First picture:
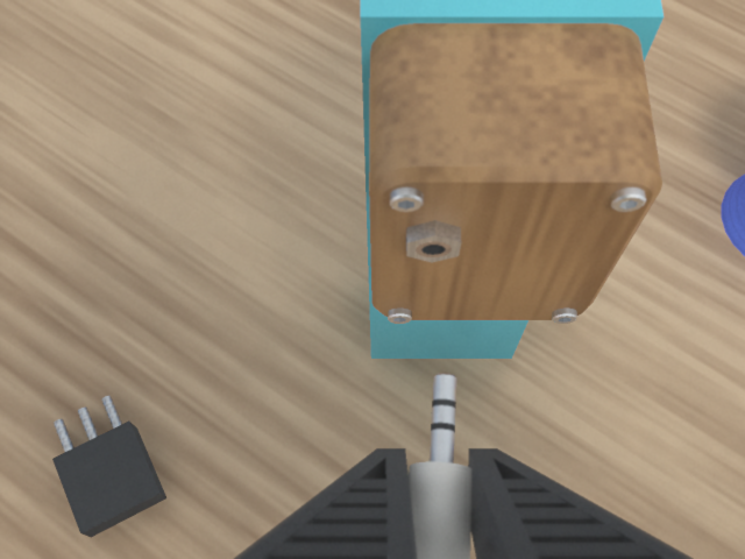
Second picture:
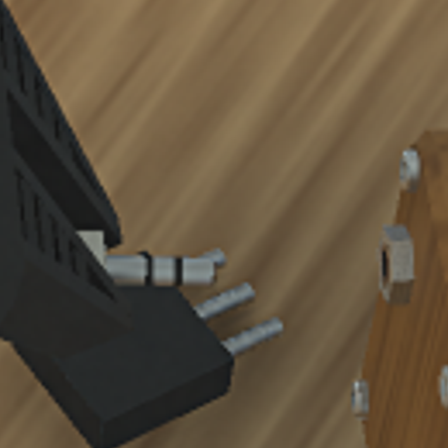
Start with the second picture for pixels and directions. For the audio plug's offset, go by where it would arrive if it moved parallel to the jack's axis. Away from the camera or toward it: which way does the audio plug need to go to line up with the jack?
away
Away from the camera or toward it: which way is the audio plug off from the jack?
toward
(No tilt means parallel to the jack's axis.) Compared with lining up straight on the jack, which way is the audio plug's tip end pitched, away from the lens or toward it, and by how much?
Toward the lens, 2.6°
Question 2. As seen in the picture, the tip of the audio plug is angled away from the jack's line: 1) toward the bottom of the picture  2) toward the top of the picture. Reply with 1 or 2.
1
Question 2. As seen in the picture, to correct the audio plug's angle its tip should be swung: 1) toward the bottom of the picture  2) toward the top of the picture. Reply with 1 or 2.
2
